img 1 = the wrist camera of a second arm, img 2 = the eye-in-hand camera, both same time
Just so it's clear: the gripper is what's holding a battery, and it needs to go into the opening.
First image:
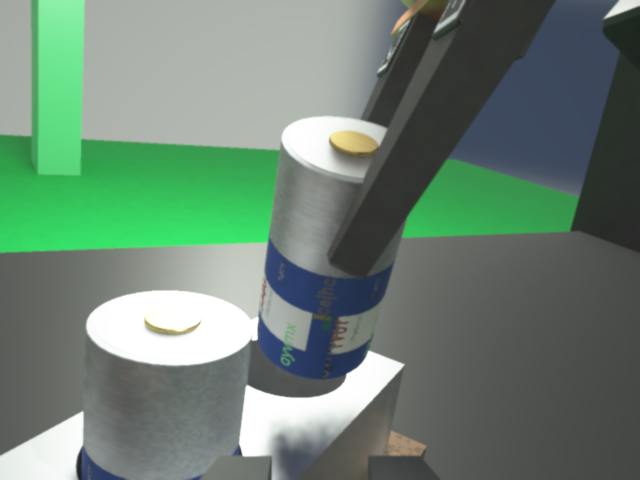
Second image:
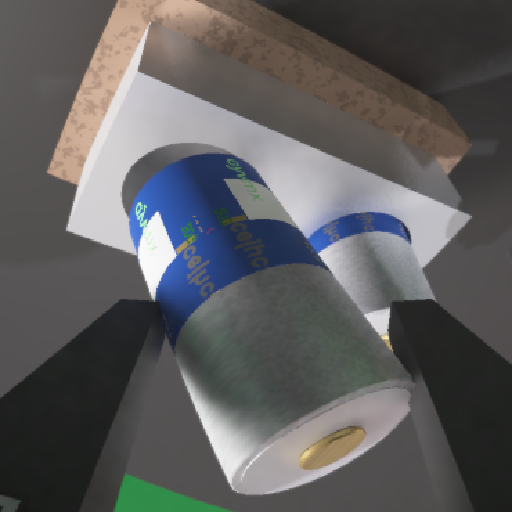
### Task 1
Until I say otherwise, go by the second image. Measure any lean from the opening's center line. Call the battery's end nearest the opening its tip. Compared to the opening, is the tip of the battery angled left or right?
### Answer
Left.

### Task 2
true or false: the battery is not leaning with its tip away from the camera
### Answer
false

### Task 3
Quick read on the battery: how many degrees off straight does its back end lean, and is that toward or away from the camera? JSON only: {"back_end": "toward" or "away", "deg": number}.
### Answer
{"back_end": "toward", "deg": 2}

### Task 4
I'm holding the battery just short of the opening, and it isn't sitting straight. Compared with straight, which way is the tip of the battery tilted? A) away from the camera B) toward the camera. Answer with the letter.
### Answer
A

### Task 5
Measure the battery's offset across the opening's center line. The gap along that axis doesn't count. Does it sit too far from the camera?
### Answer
No.

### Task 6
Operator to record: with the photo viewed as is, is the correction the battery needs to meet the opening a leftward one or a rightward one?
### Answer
Leftward
